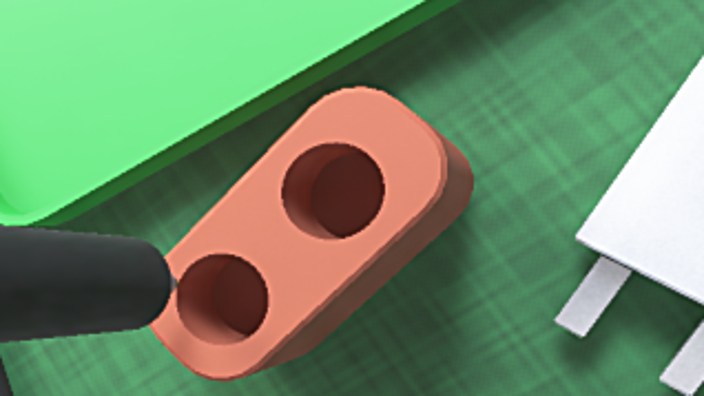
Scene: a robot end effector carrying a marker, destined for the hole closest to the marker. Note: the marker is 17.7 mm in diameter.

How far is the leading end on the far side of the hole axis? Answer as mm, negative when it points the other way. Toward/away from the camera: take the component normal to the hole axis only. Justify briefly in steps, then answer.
Leading end at (175, 283), hole at (221, 299)
Gap along the axis ≈ 9.0 mm
Pushed straight in, it lands at (188, 282)
Its miss has a component of 30.6 px to the far side
Scale that way ≈ 4.7 px/mm
Offset = 30.6 / 4.7 = 6.5 mm
Answer: 6.5

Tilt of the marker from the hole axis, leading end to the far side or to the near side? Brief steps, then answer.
If it were straight, the marker would be seen about 18° from end-on
It's seen about 20° from end-on
Its rear end leans 20 - 18 = 2° to the far side, so its leading end points to the near side
Answer: near side

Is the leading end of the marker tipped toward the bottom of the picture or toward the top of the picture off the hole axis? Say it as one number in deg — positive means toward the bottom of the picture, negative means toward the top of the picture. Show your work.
Leading end at (175, 283)
50 mm back along its center line: (73, 283)
If it were straight, that would be at (82, 291)
The difference has a component of 8.5 px toward the top of the picture
At about 5.88 px/mm, that's 8.5 / 5.88 = 1.4 mm
Its rear end leans asin(1.4 / 50) = 2° that way, so its leading end points toward the bottom of the picture
Answer: 2
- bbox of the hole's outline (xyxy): [175, 253, 268, 345]
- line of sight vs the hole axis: 16 degrees
